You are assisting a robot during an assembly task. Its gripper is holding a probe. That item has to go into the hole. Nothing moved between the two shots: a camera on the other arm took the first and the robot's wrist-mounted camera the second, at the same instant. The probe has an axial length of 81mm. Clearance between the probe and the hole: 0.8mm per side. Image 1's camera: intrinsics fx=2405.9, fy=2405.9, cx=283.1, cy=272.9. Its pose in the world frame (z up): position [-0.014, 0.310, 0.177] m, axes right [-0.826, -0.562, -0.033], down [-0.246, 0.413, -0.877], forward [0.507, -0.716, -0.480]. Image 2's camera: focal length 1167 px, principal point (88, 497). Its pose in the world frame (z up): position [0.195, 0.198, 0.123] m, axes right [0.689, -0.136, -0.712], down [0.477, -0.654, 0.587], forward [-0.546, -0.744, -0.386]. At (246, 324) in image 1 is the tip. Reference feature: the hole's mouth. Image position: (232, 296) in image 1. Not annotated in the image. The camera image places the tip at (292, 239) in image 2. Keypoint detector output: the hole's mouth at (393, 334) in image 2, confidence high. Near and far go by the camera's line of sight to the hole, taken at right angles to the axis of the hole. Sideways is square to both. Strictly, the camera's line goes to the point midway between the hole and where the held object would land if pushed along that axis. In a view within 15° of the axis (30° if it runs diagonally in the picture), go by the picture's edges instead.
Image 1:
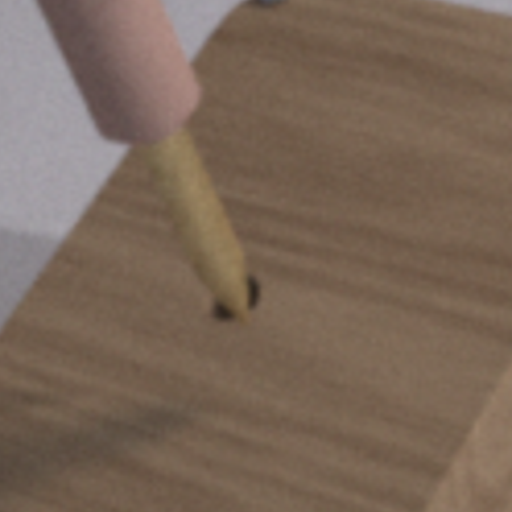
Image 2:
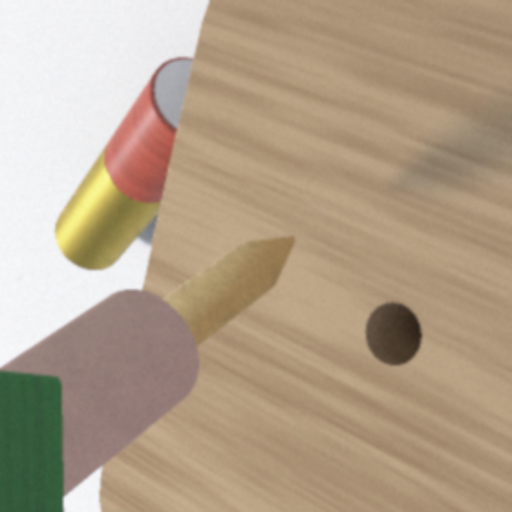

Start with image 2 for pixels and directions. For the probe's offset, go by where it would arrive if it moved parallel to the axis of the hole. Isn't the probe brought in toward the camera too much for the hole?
No
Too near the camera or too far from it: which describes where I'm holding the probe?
Too far from it.
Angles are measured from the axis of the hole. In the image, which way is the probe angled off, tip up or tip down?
Tip up
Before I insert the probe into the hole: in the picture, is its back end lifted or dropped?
Dropped
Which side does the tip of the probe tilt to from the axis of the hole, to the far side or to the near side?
far side
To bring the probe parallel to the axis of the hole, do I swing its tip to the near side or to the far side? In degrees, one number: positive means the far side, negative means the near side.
-4
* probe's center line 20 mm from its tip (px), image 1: (183, 185)
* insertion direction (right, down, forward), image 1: [0.27, 0.61, 0.74]
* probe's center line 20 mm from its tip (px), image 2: (199, 308)
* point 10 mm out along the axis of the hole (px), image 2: (344, 348)
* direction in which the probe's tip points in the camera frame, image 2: [0.57, -0.48, 0.66]
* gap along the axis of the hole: 0.0095 m
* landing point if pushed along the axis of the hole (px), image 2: (340, 231)
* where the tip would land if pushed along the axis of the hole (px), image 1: (269, 372)
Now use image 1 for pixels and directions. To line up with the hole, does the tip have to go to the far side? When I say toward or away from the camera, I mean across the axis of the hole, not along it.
yes
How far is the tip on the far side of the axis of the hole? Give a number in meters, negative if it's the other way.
-0.0134
